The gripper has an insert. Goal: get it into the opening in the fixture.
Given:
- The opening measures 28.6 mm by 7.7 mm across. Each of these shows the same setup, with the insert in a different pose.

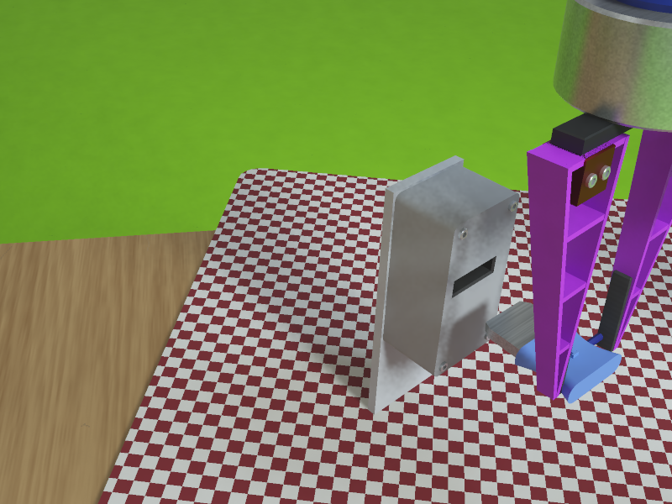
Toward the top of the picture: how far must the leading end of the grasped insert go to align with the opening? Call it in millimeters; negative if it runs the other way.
9
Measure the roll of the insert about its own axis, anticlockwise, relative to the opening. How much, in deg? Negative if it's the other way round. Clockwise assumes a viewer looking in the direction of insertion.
4

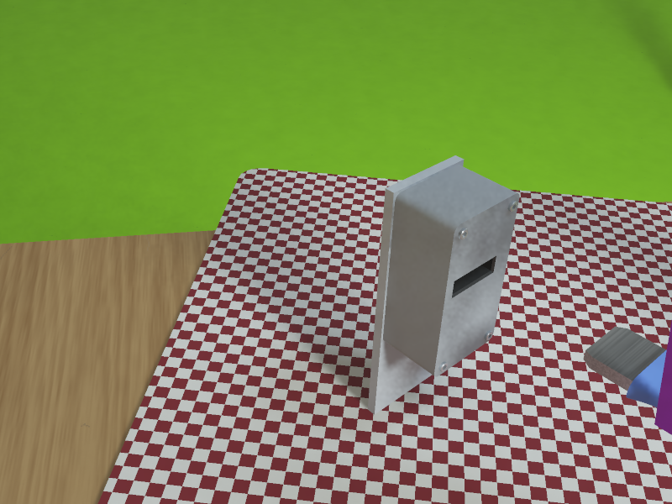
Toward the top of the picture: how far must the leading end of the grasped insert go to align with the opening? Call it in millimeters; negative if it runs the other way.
-3
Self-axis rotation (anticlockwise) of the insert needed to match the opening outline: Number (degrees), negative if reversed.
0

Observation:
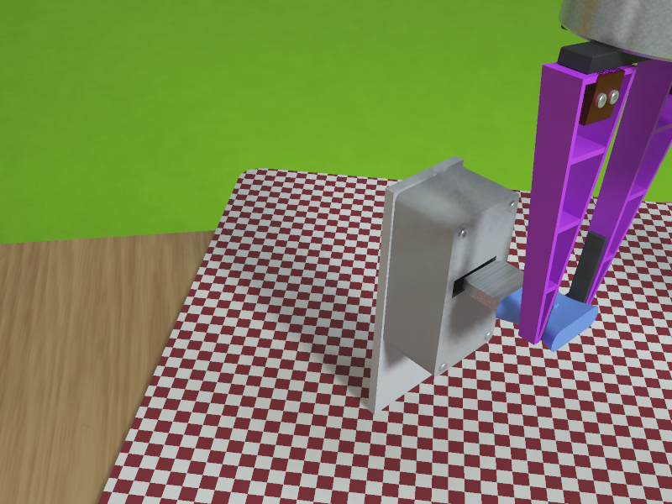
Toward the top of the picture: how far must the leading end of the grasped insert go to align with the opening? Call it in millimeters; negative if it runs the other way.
-2
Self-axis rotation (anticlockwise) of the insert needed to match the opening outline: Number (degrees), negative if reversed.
2

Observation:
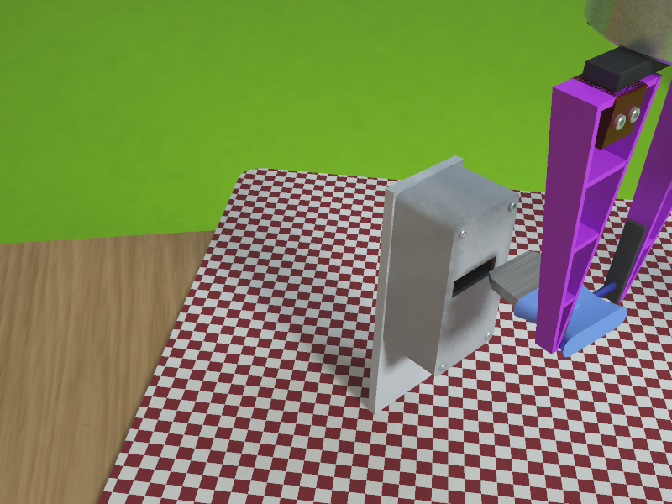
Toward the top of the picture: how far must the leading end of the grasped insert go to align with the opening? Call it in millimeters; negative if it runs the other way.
-12
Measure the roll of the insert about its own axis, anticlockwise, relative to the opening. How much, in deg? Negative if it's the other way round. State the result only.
10

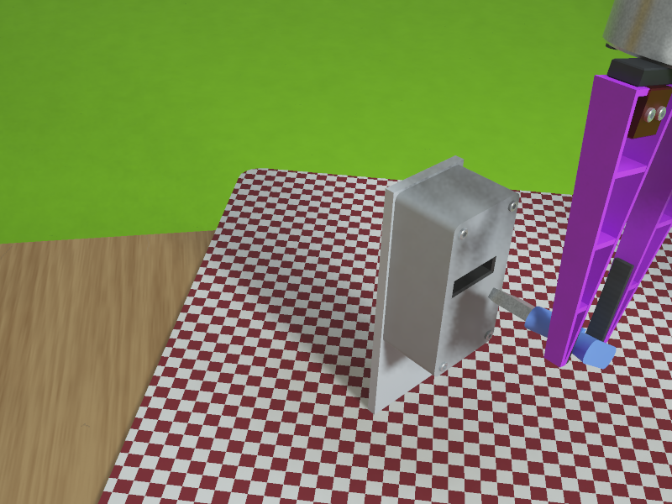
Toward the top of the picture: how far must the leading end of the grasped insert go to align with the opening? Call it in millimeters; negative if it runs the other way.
2
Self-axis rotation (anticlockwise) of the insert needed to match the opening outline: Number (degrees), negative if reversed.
37

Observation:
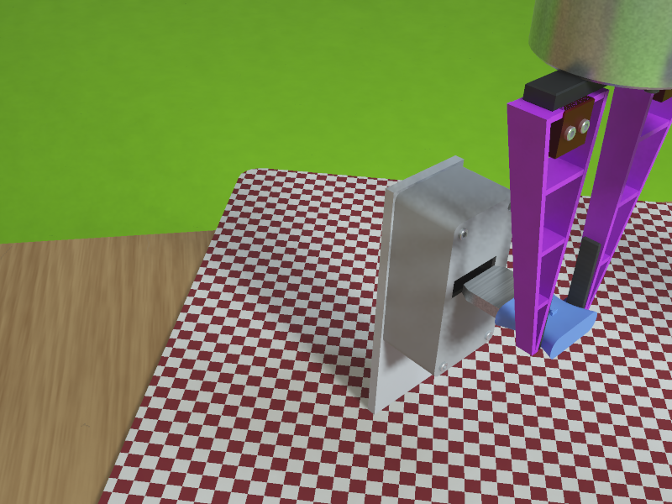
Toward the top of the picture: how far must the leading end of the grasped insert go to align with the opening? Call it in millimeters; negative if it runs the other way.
0
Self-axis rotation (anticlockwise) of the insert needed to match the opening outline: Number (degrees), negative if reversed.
0

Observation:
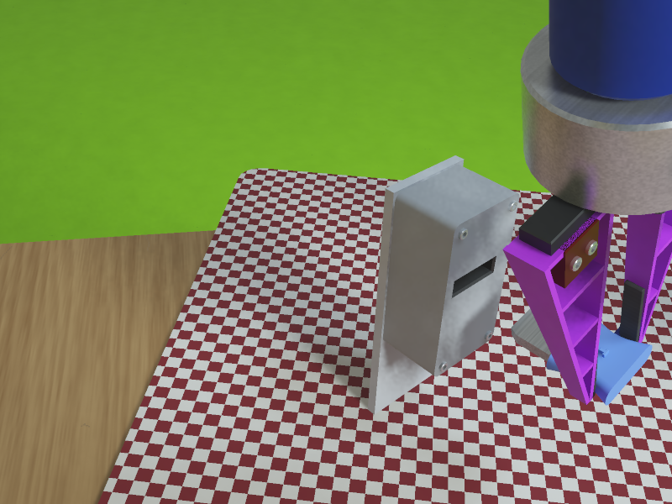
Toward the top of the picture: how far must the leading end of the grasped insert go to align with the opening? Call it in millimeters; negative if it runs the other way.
3
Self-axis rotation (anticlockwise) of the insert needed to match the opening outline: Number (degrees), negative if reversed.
-16

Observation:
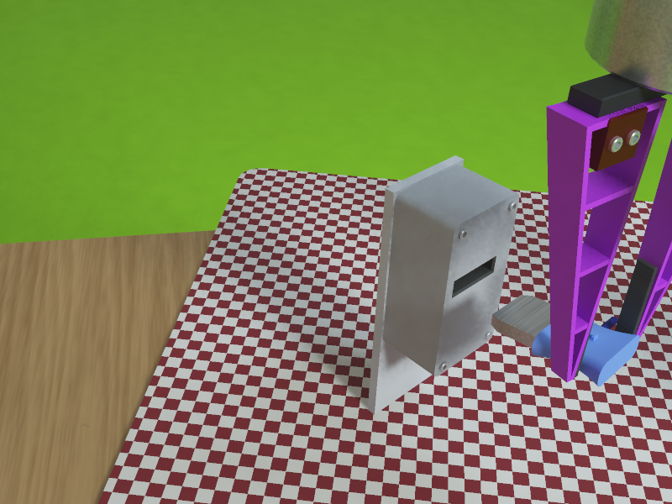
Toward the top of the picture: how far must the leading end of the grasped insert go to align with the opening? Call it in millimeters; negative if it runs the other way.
5
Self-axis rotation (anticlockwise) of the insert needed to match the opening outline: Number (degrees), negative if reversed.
5
